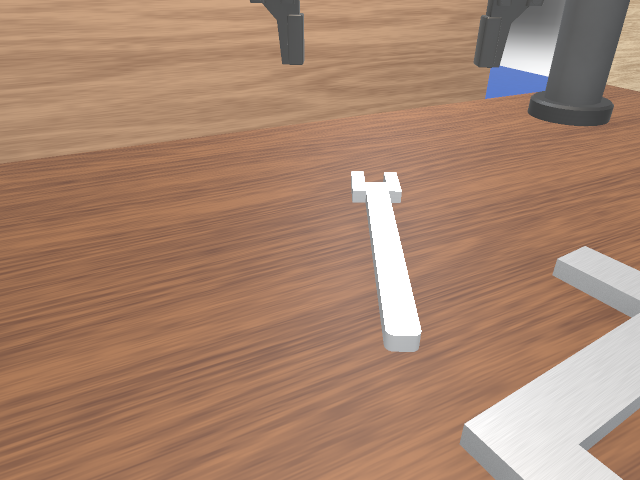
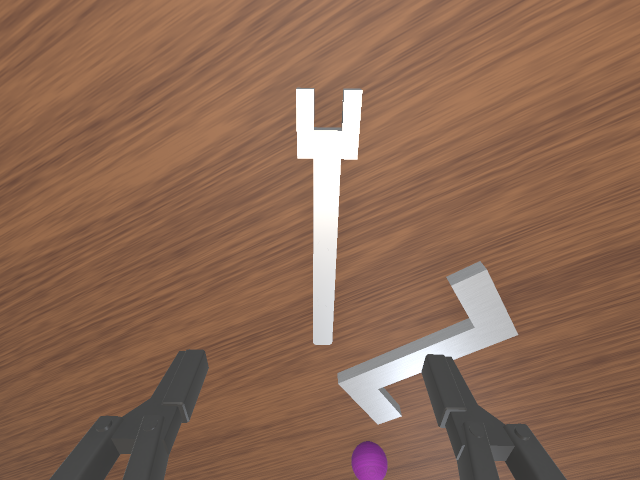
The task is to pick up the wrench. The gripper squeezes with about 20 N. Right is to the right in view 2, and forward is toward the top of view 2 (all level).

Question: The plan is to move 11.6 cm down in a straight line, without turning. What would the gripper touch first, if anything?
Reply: The table
